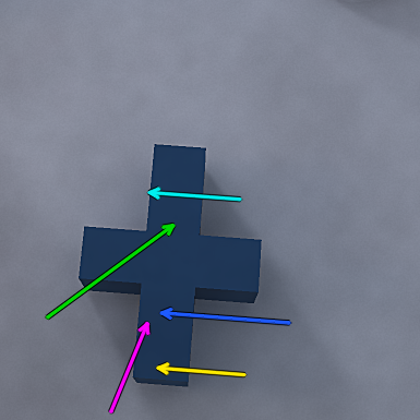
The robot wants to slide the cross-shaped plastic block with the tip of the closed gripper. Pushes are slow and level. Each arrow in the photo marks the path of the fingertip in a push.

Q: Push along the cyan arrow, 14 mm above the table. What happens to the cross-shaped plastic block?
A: It slides, and turns counterclockwise by about 40° (seen from above).
